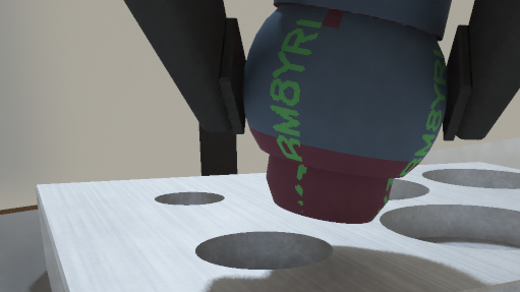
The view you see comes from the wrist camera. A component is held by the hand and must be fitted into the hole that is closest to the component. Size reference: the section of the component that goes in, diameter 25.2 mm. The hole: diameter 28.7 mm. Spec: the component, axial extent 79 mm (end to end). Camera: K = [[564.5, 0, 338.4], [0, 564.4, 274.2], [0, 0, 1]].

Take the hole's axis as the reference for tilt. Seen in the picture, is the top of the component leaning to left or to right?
right
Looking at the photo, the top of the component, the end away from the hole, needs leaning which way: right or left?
left
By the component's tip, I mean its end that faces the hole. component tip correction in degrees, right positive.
9
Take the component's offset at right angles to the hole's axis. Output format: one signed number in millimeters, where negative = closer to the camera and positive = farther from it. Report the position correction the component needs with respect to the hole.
1.2
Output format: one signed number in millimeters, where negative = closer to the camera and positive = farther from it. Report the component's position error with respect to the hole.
-1.2
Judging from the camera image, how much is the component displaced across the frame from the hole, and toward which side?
12.1 mm toward the right
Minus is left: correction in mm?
-12.1 mm
